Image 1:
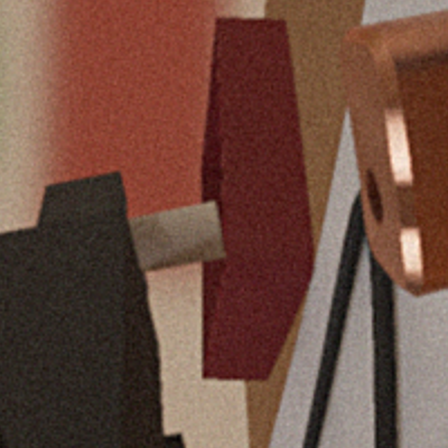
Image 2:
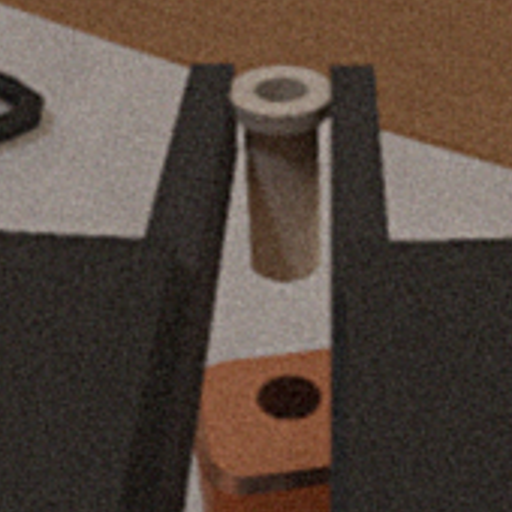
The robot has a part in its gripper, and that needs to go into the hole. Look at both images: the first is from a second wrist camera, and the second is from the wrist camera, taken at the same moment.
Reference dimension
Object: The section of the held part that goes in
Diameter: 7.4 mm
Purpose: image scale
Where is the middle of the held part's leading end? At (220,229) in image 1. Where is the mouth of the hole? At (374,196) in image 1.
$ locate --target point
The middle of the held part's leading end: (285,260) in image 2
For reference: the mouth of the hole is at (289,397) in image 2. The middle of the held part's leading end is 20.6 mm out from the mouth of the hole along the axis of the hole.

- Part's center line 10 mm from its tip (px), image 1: (143,244)
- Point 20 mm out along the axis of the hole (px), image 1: (224,228)
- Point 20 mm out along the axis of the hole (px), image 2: (285,266)
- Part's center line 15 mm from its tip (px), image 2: (281,139)
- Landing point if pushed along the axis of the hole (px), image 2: (289,396)
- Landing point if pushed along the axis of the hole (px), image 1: (374,196)
